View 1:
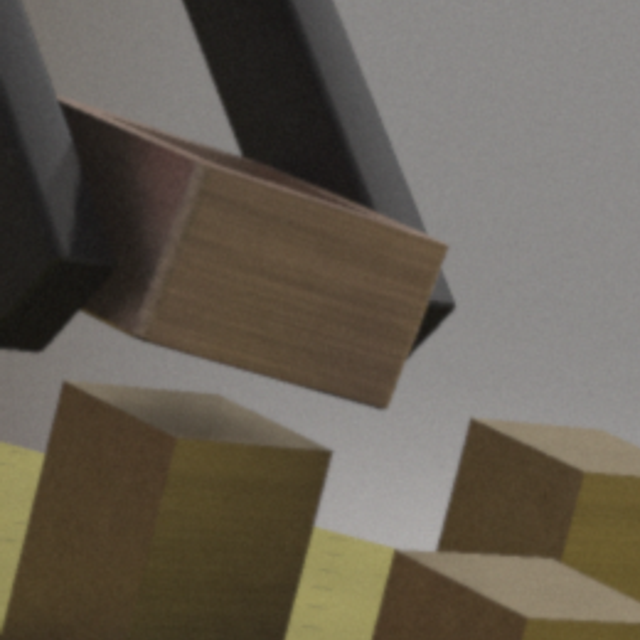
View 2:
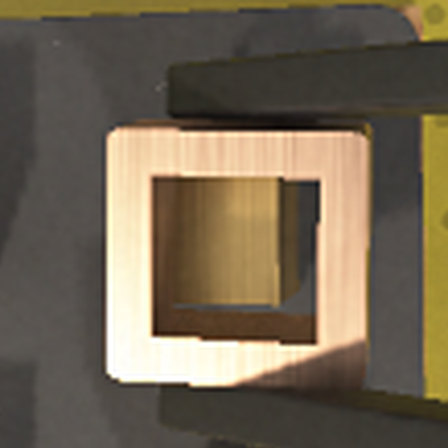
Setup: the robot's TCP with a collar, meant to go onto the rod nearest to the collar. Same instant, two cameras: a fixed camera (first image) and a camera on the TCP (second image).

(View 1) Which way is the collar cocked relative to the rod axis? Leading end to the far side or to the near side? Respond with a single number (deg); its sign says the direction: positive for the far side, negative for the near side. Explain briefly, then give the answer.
If it were straight, the collar would be seen about 80° from end-on
It's seen about 85° from end-on
Its rear end leans 85 - 80 = 5° to the far side, so its leading end points to the near side
Final answer: -5

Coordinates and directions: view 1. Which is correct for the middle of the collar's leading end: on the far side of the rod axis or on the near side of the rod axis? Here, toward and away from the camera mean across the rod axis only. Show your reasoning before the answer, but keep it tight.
Leading end at (175, 332), rod at (198, 415)
Gap along the axis ≈ 5.0 mm
Pushed straight on, it lands at (159, 396)
Its miss has a component of 9.4 px to the far side
Scale that way ≈ 2.59 px/mm
Offset = 9.4 / 2.59 = 3.6 mm
Final answer: far side

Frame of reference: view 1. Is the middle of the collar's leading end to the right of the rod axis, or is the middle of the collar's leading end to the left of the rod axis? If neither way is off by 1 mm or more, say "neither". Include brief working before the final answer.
Leading end at (175, 332), rod at (198, 415)
Gap along the axis ≈ 5.0 mm
Pushed straight on, it lands at (159, 396)
Its miss has a component of 42.3 px left
Scale that way ≈ 13.88 px/mm
Offset = 42.3 / 13.88 = 3.0 mm
Final answer: left
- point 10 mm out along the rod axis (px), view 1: (231, 285)
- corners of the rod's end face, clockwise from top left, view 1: (63, 379), (219, 394), (333, 451), (177, 438)
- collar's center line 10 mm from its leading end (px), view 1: (223, 206)
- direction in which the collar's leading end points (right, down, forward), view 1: [-0.36, 0.93, 0.04]
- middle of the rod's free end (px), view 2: (210, 236)
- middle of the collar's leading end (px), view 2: (249, 236)
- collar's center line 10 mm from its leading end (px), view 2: (237, 253)
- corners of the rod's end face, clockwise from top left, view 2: (143, 170), (277, 169), (278, 305), (144, 303)
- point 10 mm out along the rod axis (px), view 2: (195, 238)
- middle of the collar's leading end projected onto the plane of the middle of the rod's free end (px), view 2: (255, 235)
